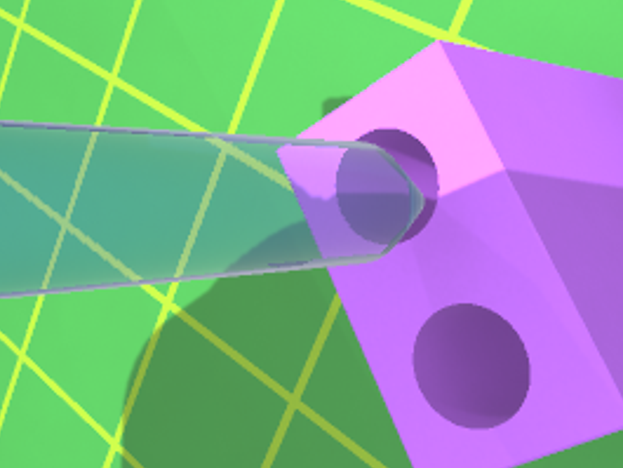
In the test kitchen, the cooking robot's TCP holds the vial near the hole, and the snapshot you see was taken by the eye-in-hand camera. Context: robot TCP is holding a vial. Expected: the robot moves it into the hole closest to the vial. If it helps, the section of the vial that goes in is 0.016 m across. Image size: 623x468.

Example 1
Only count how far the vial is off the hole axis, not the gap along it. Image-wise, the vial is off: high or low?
Low
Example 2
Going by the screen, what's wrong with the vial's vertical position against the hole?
It's low
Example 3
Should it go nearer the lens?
No
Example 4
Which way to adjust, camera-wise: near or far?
Far.
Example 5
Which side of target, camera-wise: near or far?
Near.
